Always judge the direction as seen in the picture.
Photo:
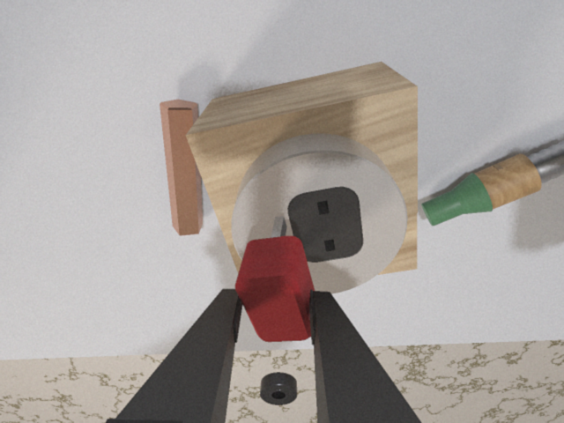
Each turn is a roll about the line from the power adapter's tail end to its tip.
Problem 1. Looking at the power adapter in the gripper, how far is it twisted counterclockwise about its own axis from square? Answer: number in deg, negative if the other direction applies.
15
